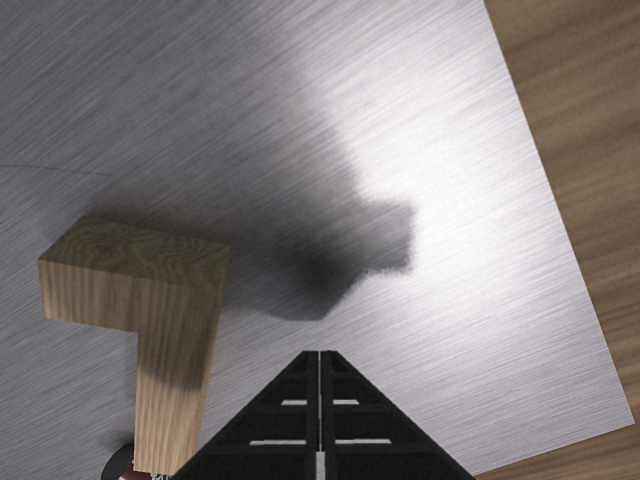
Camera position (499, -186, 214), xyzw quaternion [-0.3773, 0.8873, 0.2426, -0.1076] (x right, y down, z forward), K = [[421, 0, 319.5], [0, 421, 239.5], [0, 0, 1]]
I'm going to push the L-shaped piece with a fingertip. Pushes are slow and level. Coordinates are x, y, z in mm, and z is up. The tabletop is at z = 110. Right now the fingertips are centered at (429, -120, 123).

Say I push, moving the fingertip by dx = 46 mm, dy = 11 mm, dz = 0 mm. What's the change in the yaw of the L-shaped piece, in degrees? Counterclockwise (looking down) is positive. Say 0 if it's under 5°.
27

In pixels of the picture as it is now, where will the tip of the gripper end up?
(174, 292)

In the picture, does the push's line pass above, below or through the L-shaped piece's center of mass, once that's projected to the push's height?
Above it

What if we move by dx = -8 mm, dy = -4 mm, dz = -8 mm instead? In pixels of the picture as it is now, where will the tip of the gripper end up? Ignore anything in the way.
(346, 346)

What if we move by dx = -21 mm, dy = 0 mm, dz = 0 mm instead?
(365, 392)

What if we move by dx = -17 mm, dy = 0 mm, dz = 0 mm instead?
(356, 386)

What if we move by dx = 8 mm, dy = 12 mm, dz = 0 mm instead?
(273, 365)
